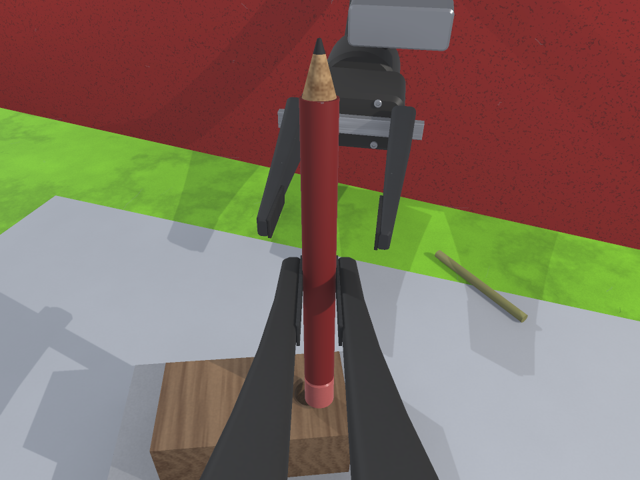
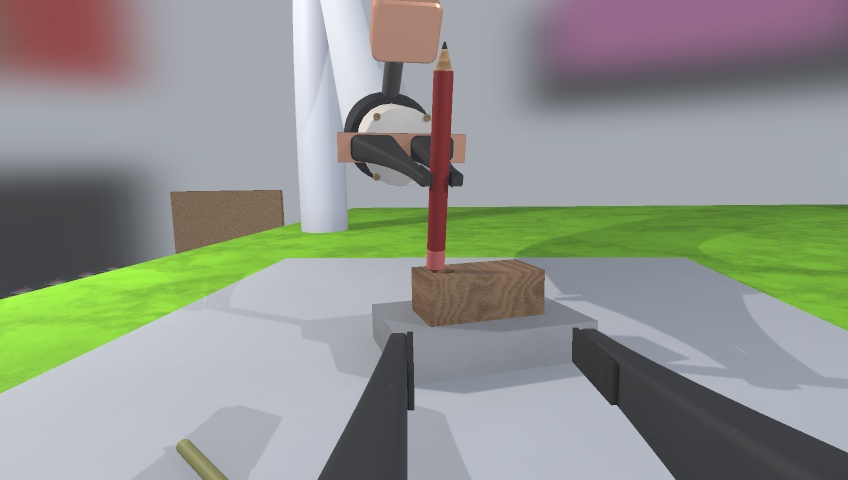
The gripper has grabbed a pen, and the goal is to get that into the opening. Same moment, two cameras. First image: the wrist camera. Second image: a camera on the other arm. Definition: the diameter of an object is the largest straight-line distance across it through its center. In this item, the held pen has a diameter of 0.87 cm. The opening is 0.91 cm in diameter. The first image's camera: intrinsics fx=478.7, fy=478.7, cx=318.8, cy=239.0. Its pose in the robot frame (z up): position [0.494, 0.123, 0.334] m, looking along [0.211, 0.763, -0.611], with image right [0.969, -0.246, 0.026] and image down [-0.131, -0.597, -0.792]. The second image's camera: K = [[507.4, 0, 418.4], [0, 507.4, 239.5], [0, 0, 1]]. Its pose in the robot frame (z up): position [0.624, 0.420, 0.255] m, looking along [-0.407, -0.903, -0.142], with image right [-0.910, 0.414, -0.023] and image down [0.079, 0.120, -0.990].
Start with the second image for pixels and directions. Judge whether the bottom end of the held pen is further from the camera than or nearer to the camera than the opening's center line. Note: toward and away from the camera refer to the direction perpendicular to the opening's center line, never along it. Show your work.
The second image: bottom at (435, 269), opening at (443, 271)
The first image: bottom at (319, 399), opening at (309, 391)
Let g be the gap along the axis, d the offset away from the second image's camera, and s the offset to the right in the second image
s ≈ -3.7 mm
In the second image it looks 1.2 mm out along the axis: 0.98 g + 0.2 d = 1.2
In the first image it looks -2.3 mm out along the axis: 0.57 g - 0.8 d + 0.17 s = -2.3
Solving: g = 0.7 mm, d = 2.6 mm
So: Further
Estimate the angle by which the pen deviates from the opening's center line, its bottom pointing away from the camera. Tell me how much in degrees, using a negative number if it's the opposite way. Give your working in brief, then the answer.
If it were straight, the pen would be seen about 79° from end-on
It's seen about 70° from end-on
Its top leans 79 - 70 = 9° nearer to the camera, so its bottom points further from the camera
So: 9
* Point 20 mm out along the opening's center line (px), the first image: (310, 349)
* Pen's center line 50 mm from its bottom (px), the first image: (319, 258)
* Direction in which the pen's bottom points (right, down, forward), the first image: [0.00, 0.88, 0.48]
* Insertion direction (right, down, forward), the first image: [-0.03, 0.79, 0.61]
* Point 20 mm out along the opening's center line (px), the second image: (442, 229)
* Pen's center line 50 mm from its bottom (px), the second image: (439, 164)
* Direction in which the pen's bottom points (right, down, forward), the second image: [-0.03, 0.96, 0.29]
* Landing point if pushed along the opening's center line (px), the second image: (435, 270)
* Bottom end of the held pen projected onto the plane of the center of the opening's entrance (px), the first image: (319, 400)
